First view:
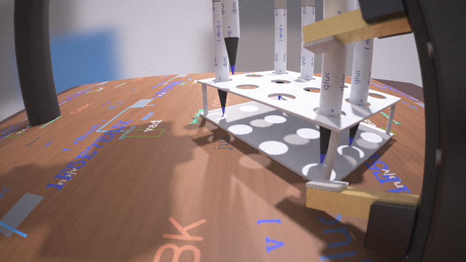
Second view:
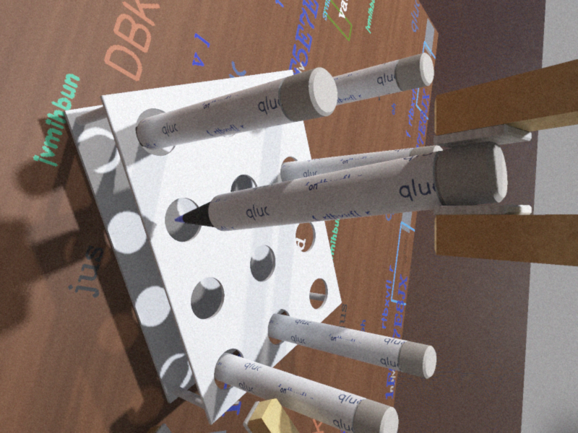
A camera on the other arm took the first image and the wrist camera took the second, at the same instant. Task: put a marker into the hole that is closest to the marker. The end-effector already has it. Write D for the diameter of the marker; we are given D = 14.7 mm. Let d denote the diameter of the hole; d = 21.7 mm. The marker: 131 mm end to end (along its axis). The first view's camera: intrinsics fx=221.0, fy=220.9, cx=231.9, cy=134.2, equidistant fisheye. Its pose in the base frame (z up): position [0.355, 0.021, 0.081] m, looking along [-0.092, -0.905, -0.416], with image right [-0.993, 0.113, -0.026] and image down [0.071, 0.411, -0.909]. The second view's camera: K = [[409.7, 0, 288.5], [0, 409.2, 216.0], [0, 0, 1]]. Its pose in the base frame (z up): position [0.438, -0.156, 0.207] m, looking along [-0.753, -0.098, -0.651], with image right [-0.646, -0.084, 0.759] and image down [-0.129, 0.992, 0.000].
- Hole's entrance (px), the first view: [247, 86]
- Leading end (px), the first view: [233, 74]
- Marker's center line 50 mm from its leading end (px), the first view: [230, 17]
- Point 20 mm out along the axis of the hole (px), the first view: [246, 64]
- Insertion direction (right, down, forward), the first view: [0.03, 0.91, 0.42]
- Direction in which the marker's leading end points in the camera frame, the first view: [0.05, 0.94, 0.33]
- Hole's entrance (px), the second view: [184, 219]
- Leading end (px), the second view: [175, 219]
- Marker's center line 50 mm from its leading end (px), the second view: [255, 207]
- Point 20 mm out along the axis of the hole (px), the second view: [210, 220]
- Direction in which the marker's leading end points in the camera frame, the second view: [-0.76, 0.09, 0.65]
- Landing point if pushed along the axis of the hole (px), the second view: [161, 219]
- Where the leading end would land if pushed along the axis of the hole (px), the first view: [233, 87]

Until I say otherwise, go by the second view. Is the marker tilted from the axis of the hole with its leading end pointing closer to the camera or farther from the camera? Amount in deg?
0.0 deg

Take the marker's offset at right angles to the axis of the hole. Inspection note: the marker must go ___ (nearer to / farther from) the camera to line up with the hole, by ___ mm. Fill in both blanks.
Farther from, 12.5 mm

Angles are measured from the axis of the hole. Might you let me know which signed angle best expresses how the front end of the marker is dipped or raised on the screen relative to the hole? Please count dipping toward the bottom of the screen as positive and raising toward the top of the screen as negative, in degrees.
+5.4°
